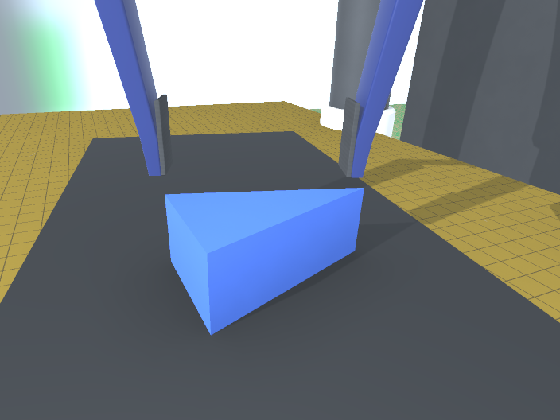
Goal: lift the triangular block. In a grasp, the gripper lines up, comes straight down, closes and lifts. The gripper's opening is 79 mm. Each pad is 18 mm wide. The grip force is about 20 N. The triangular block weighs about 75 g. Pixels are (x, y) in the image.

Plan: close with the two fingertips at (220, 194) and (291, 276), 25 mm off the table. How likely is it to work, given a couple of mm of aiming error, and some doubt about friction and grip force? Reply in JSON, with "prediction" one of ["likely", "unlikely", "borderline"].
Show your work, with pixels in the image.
Way in: clear.
The fingers overlap it by 10 mm from their tips.
Width at the pads: 43 mm
Once gripped, the pads press on it about 20° from head-on.
Weight: about 75 g
Center of mass: (251, 243), 1 mm horizontally from the middle of where it's gripped
The pads can hold that.
Answer: {"prediction": "likely"}
